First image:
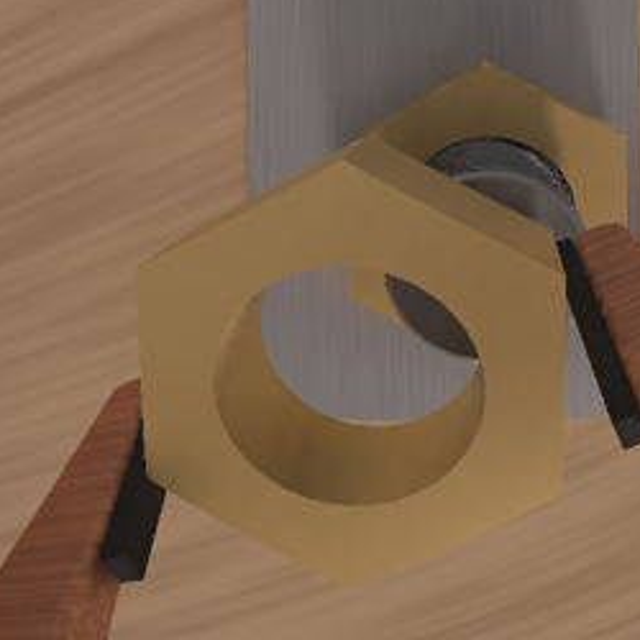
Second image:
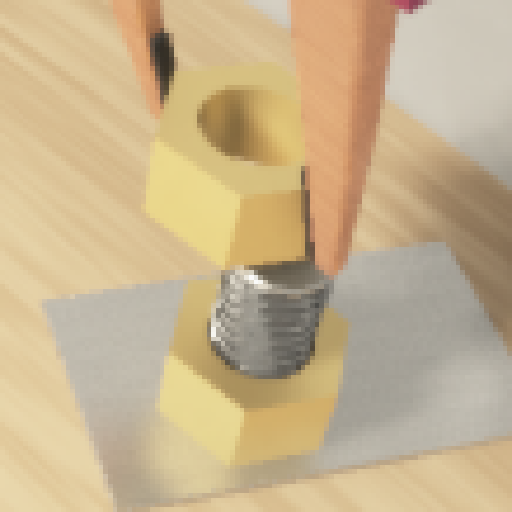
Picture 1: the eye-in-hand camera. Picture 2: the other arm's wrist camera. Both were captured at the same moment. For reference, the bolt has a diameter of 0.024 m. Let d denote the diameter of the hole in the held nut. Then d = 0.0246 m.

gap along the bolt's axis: 4.1 mm
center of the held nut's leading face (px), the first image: (372, 327)
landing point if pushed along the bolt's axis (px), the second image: (238, 212)
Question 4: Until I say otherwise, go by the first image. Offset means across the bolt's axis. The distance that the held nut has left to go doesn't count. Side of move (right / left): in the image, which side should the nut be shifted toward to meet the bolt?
Right
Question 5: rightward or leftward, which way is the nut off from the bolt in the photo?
leftward
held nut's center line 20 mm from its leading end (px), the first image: (347, 390)
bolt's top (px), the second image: (284, 250)
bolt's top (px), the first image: (487, 269)
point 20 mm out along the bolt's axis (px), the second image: (302, 180)
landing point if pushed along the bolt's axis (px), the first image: (376, 317)
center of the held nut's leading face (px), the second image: (241, 198)
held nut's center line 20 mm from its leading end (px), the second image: (257, 127)
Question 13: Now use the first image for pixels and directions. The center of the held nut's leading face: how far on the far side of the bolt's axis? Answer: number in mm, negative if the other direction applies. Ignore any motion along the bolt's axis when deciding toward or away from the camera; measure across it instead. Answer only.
+8.0
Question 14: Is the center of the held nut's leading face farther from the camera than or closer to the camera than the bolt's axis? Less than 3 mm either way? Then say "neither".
farther
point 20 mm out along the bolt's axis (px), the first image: (487, 321)
